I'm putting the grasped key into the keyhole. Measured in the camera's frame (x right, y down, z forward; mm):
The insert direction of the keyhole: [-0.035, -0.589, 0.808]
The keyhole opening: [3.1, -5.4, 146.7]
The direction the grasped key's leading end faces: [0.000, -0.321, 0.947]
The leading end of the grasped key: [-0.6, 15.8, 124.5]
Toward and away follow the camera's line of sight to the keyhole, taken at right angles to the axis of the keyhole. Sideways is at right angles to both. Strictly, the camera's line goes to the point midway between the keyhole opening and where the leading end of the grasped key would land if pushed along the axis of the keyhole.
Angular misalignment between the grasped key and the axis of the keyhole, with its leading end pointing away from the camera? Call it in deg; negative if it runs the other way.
+17

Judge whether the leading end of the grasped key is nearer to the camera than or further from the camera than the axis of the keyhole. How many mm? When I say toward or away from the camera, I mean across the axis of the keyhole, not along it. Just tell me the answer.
further, 3.8 mm

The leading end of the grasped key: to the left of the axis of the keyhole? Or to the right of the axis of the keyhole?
left

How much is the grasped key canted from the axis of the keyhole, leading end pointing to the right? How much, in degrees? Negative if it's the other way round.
+1
